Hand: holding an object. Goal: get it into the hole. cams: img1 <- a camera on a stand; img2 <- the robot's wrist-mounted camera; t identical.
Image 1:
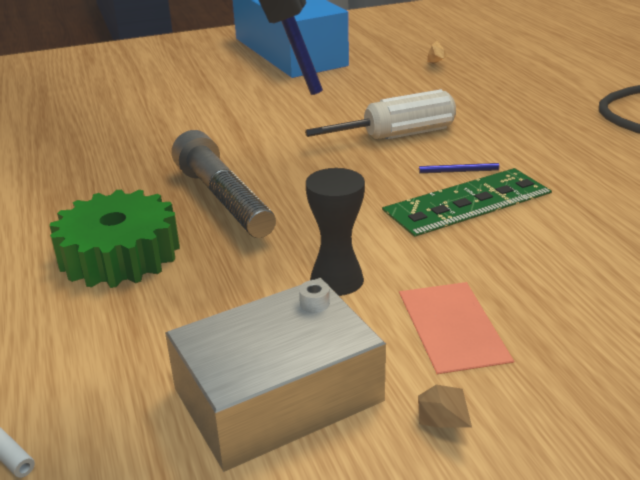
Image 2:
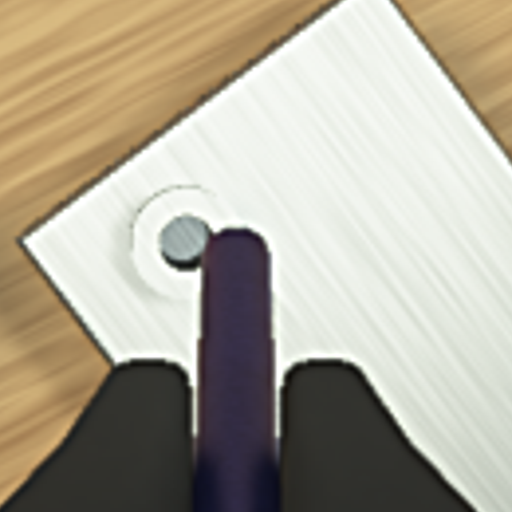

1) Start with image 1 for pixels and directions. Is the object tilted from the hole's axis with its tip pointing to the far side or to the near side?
Near side

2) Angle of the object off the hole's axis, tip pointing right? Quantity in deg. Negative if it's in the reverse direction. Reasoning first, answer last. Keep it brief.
Tip at [316, 92]
20 mm back along its center line: [293, 32]
If it were straight, that would be at [315, 30]
The difference has a component of 21.8 px left
At about 3.26 px/mm, that's 21.8 / 3.26 = 6.7 mm
Its rear end leans asin(6.7 / 20) = 20° that way, so its tip points right
Final answer: 20
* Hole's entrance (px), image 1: [314, 288]
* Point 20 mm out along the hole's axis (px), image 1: [312, 244]
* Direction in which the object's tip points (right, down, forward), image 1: [0.36, 0.83, 0.42]
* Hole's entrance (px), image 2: [187, 243]
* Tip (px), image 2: [236, 258]
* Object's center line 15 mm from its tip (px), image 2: [236, 368]
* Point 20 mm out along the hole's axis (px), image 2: [195, 255]
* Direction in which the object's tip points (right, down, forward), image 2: [0.00, -0.30, 0.95]
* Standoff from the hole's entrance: 78.2 mm
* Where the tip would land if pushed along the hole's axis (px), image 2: [190, 210]
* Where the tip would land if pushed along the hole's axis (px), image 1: [322, 289]
